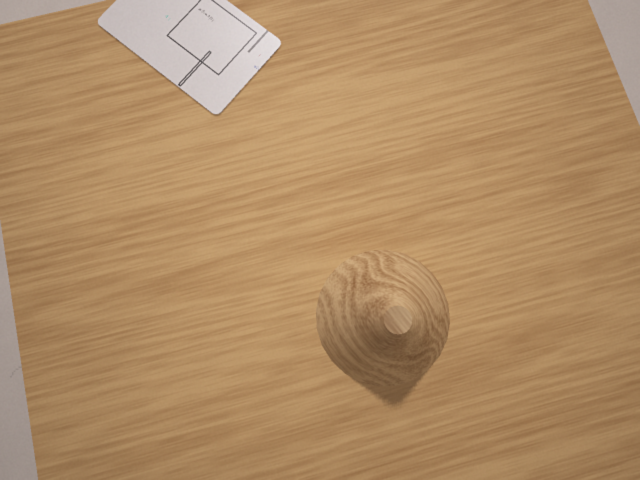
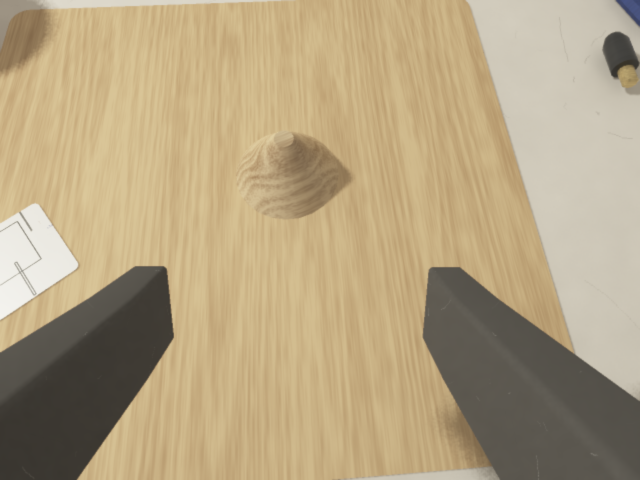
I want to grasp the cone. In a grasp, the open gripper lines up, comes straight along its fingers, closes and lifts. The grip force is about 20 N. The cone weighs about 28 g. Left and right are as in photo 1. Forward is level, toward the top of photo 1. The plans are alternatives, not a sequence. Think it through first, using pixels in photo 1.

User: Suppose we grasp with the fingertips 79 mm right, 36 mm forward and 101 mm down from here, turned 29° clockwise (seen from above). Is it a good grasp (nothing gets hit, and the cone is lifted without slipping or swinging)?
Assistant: Open fingertips: (296, 390) and (344, 239)
Their height above the table: 12 mm
Way in: clear.
Between the pads: nothing. They close 2 mm short of it.
Answer: No.

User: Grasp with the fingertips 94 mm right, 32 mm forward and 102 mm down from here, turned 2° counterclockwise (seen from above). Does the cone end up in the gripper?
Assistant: Open fingertips: (336, 245) and (372, 400)
Their height above the table: 11 mm
Way in: clear.
The fingers overlap it by 10 mm from their tips.
They meet a corner or a slope.
That's too steep for friction to hold.
Answer: No
